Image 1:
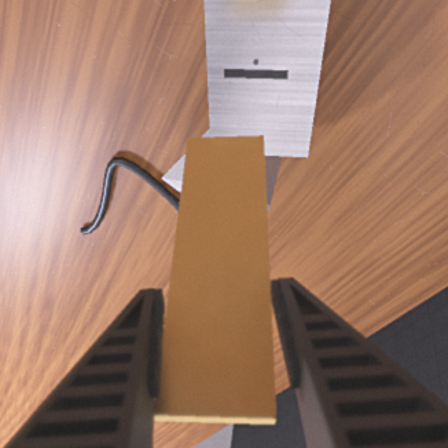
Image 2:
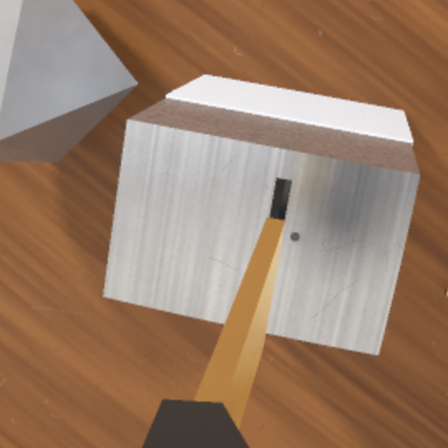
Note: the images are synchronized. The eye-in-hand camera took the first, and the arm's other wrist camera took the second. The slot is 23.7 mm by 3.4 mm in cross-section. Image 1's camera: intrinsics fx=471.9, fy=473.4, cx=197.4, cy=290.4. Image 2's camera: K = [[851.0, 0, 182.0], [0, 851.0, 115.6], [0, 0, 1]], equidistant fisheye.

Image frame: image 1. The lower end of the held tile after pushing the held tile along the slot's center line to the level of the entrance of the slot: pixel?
(241, 66)
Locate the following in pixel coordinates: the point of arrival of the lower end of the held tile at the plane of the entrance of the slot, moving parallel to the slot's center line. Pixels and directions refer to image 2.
(290, 211)
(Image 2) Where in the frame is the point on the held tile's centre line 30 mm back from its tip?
(231, 385)
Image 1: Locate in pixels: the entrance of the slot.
(255, 74)
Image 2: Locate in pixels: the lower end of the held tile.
(265, 285)
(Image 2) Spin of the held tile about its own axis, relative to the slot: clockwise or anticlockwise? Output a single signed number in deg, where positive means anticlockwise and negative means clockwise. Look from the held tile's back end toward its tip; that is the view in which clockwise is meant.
1
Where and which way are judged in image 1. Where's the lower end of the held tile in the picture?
(225, 140)
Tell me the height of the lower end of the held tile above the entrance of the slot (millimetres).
46 mm
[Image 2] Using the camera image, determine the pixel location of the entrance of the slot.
(274, 232)
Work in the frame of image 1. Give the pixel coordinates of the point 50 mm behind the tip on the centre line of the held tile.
(220, 261)
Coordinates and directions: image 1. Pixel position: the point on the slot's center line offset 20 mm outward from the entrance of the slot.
(250, 103)
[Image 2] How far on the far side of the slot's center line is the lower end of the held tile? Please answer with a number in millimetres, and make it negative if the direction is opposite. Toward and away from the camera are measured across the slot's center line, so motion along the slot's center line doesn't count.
-6
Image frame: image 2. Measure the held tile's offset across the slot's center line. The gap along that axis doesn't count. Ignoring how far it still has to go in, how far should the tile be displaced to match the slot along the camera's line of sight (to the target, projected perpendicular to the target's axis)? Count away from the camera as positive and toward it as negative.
+6 mm
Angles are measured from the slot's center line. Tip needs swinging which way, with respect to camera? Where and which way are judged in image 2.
Away from the camera.
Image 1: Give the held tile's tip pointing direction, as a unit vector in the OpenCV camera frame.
[0.06, -0.79, 0.61]
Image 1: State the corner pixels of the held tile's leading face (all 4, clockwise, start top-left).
(187, 137), (263, 134), (263, 143), (188, 145)
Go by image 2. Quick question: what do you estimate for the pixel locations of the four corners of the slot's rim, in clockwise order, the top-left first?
(276, 177), (292, 180), (272, 285), (257, 282)
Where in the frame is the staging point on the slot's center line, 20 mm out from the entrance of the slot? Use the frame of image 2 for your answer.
(263, 261)
